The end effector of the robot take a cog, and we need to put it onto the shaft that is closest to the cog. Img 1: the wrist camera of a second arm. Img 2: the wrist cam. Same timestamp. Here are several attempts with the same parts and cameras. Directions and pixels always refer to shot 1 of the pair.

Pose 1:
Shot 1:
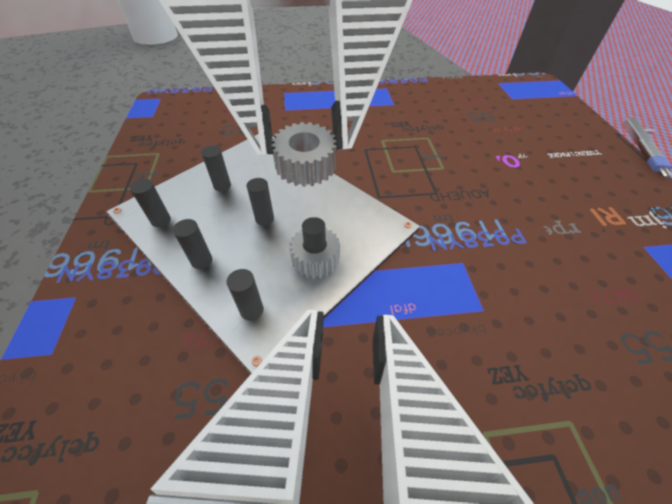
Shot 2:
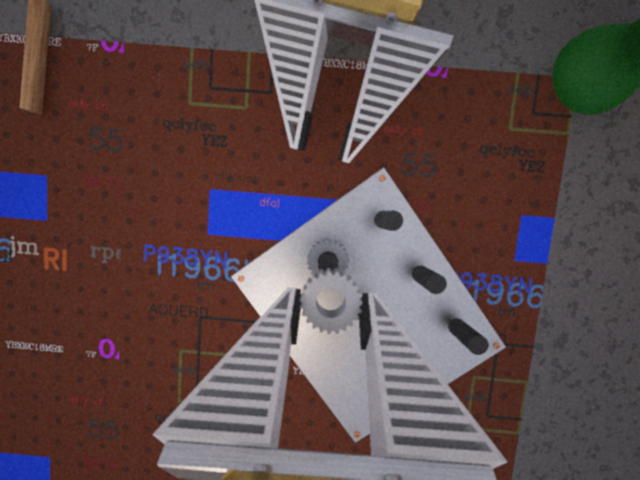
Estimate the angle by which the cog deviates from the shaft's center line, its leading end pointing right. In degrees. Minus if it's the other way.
0
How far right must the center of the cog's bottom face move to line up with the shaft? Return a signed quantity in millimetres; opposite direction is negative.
1.8
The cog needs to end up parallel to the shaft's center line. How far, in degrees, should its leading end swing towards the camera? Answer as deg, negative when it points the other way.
4
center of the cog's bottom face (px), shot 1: (305, 165)
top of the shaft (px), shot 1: (313, 225)
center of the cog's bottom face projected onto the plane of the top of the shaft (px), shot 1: (309, 213)
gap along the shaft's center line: 30.7 mm

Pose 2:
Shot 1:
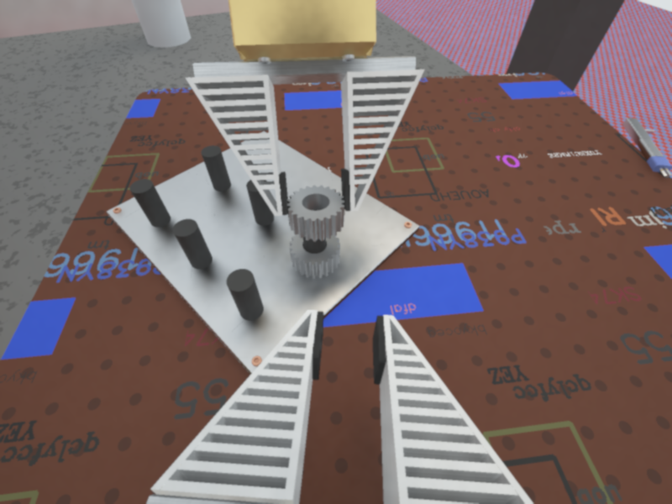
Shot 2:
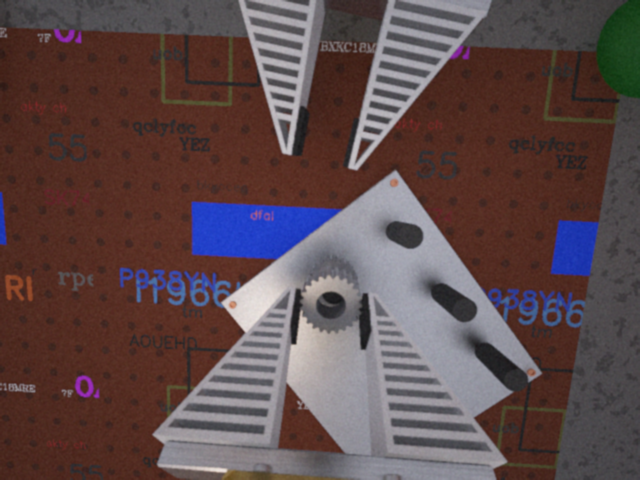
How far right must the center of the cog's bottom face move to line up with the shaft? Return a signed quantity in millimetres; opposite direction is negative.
-1.7
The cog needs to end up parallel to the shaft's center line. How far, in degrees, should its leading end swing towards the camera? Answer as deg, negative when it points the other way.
-6
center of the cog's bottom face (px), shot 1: (316, 222)
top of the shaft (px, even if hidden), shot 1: (313, 225)
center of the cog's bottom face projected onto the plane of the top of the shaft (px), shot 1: (317, 225)
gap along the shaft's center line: 2.4 mm

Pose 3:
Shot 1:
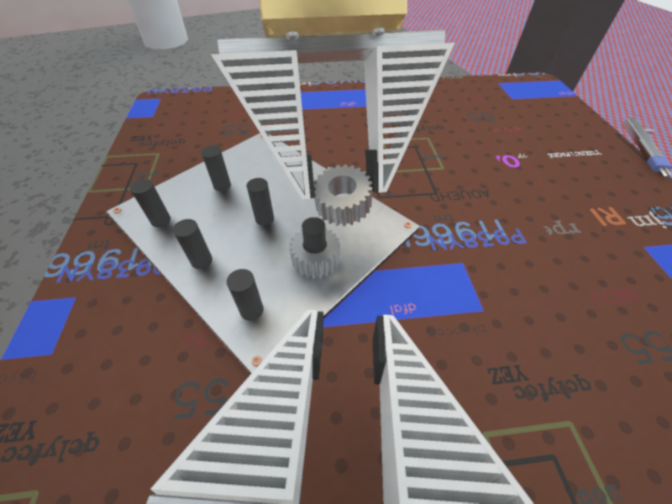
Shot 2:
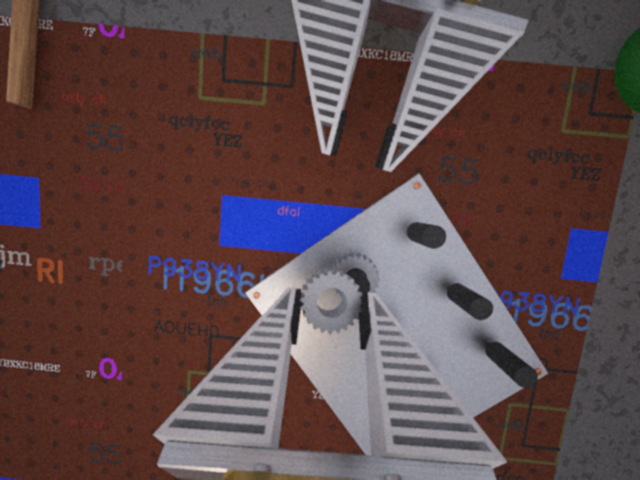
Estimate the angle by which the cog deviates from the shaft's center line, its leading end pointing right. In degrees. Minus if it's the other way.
5
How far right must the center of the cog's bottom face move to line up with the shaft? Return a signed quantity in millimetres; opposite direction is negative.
-15.4
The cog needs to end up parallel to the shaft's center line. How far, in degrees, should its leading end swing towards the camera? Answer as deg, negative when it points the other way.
6
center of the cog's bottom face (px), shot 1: (343, 203)
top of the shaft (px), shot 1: (313, 225)
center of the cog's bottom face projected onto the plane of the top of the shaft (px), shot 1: (343, 218)
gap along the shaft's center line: 10.5 mm

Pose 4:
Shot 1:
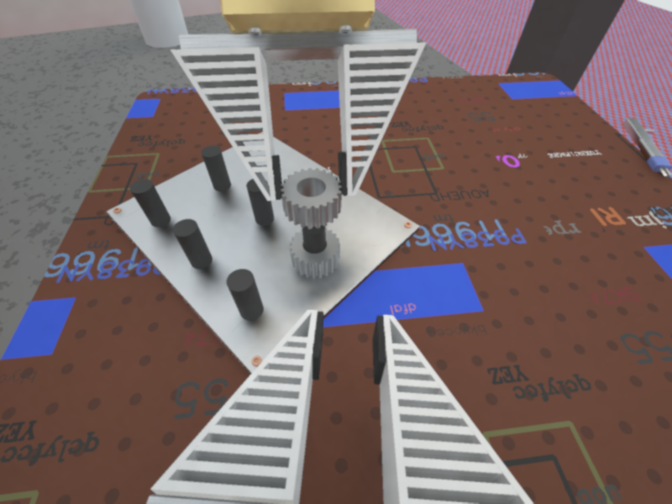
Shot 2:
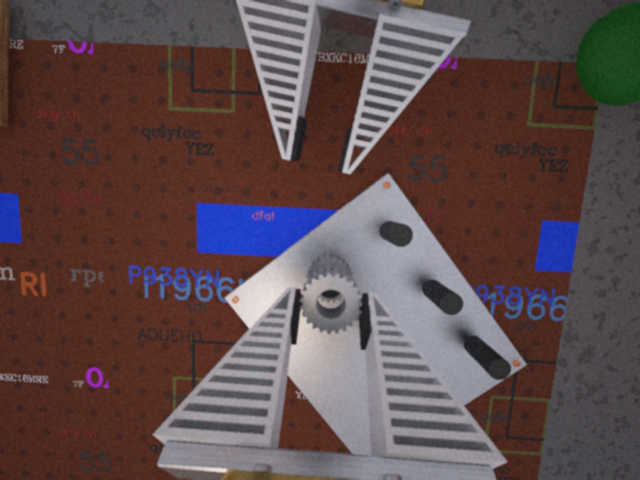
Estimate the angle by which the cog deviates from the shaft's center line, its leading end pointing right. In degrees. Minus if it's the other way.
0
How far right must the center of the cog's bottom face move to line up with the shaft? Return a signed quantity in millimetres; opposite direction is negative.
0.0
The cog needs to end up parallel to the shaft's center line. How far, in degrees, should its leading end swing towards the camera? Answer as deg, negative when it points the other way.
0
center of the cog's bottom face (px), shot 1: (312, 207)
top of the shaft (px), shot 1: (313, 225)
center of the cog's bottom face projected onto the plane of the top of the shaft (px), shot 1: (313, 225)
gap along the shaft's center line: 12.7 mm

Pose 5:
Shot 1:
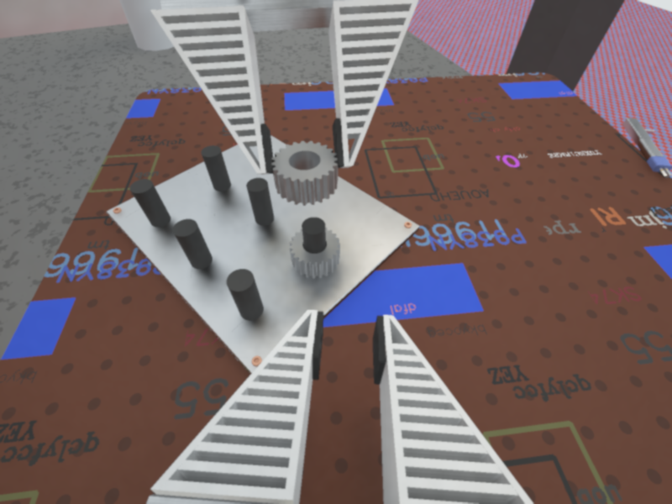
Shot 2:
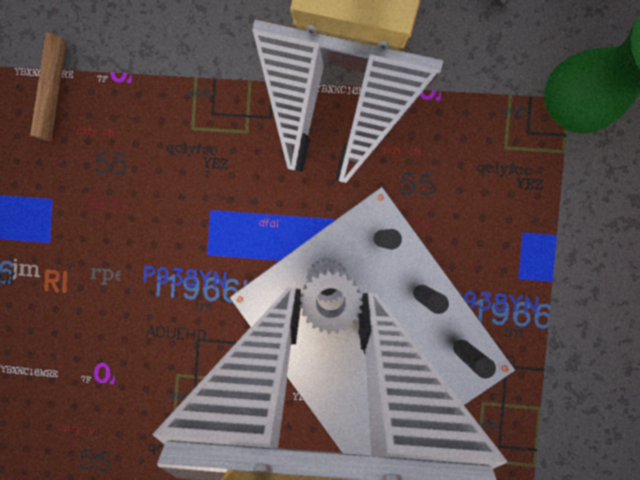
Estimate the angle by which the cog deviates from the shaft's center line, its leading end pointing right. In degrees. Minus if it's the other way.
1
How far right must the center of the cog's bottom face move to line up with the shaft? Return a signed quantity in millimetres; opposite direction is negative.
1.9
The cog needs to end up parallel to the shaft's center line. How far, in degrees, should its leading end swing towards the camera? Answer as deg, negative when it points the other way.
0
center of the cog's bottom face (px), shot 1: (306, 184)
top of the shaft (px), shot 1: (313, 225)
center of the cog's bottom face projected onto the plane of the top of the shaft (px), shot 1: (309, 225)
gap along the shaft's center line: 27.3 mm
